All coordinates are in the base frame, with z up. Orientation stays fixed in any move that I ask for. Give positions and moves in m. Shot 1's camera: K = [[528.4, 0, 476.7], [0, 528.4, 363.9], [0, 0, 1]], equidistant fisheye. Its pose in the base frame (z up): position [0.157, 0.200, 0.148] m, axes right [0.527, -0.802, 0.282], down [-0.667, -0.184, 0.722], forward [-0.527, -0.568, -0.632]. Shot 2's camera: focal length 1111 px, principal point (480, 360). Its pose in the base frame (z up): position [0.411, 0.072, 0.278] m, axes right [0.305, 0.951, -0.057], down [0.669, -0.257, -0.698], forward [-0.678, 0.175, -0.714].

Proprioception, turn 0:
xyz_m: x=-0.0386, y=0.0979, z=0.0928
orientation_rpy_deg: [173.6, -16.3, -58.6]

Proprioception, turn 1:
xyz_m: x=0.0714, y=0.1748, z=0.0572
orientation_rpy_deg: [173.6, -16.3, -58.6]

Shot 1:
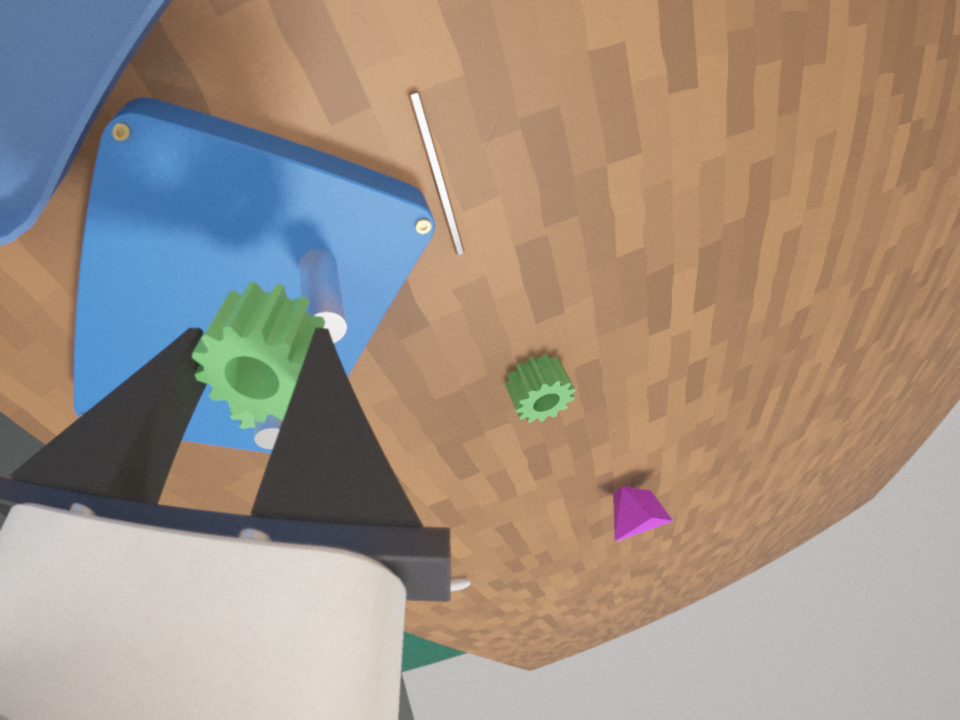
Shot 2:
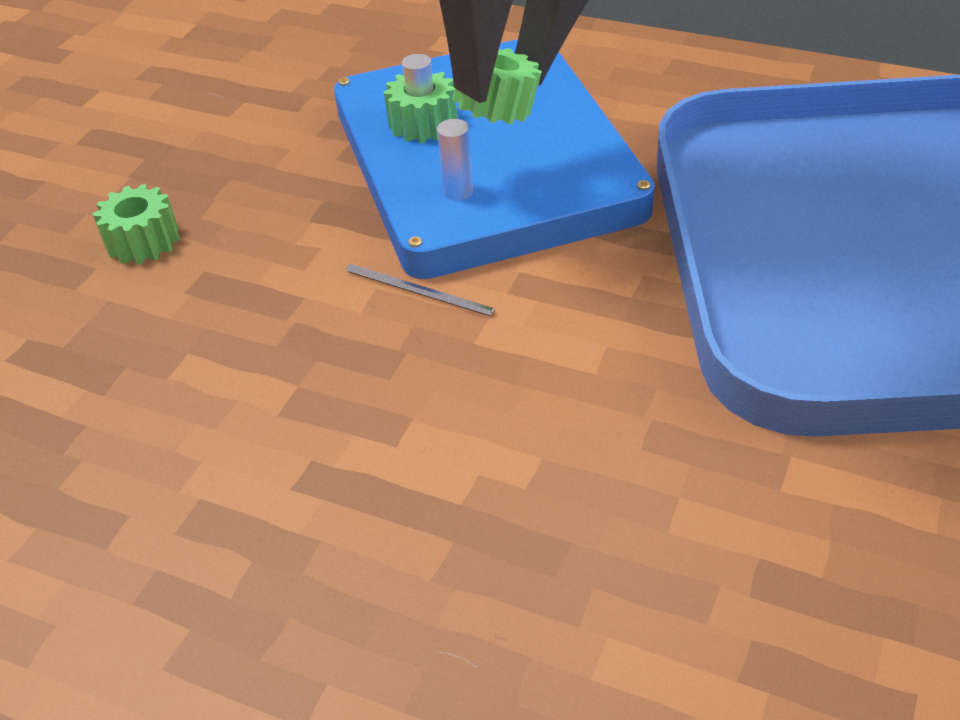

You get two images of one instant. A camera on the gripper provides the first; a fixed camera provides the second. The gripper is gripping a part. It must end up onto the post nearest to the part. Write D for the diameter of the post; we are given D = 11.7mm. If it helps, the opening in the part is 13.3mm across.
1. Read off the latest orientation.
[173.6, -16.3, -58.6]
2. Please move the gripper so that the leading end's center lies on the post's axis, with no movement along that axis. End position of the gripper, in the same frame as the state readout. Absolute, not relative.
x=0.0704, y=0.1596, z=0.0572
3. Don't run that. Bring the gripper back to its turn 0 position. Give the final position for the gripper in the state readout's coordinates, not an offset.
x=-0.0386, y=0.0979, z=0.0928
